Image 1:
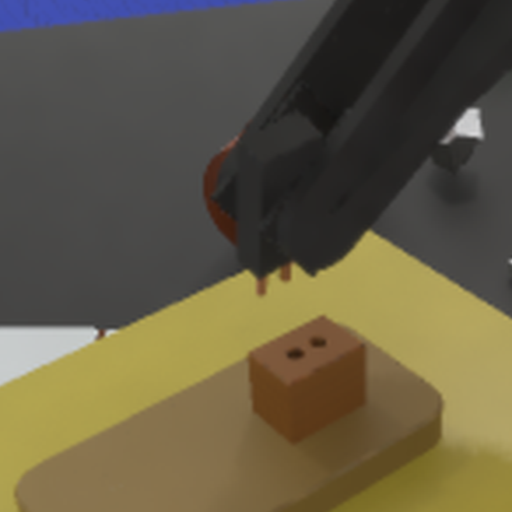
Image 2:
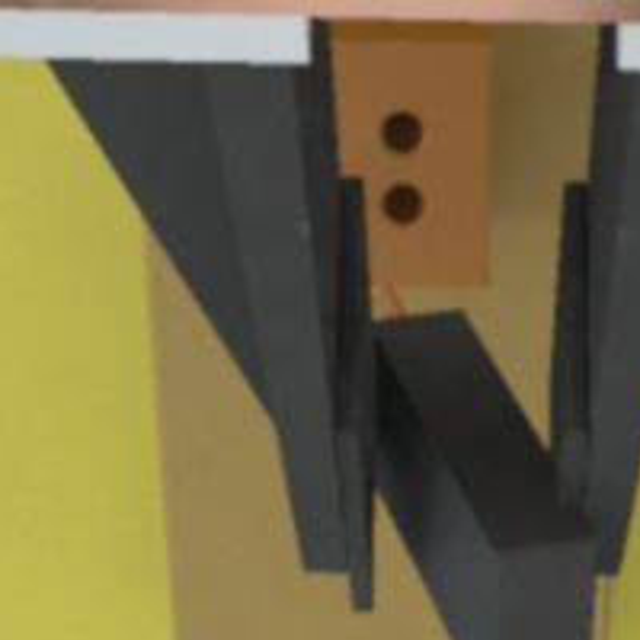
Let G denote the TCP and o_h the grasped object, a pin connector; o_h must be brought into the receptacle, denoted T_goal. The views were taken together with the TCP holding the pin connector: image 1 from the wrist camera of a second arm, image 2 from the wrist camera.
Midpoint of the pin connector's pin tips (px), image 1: (273, 284)
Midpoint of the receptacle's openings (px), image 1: (306, 347)
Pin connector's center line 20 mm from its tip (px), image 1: (277, 205)
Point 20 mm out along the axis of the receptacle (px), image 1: (301, 253)
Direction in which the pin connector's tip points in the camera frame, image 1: [-0.07, 0.58, 0.81]
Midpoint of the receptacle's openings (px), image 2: (402, 170)
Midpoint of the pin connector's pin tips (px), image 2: (380, 330)
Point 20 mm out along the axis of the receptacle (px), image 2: (395, 278)
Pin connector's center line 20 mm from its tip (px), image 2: (467, 490)
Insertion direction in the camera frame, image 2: [-0.03, -0.59, 0.81]
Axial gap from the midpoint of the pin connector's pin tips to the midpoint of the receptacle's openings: 0.0156 m
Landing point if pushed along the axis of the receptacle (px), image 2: (387, 244)
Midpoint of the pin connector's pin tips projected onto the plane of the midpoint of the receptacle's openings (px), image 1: (278, 356)

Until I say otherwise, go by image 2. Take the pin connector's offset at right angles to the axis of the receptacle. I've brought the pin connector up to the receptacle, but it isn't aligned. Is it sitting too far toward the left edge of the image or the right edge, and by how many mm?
The left edge, 0.7 mm

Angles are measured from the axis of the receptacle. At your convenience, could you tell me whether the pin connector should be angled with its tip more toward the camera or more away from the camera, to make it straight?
Away

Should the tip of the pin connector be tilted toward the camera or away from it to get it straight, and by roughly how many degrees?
Away from the camera, 5°

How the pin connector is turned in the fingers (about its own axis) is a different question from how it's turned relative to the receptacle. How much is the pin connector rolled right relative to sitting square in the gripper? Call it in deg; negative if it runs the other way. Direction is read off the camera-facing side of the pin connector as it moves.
+1

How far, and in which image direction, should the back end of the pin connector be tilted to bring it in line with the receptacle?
17° to the left

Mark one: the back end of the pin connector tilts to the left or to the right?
right

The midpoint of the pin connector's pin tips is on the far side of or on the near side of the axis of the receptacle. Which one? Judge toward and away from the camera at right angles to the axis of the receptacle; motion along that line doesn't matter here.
Far side

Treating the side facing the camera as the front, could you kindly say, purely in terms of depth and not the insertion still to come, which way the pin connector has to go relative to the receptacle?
Toward the front

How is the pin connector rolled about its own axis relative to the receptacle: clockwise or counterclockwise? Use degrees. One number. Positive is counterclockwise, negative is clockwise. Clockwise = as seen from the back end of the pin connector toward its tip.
0
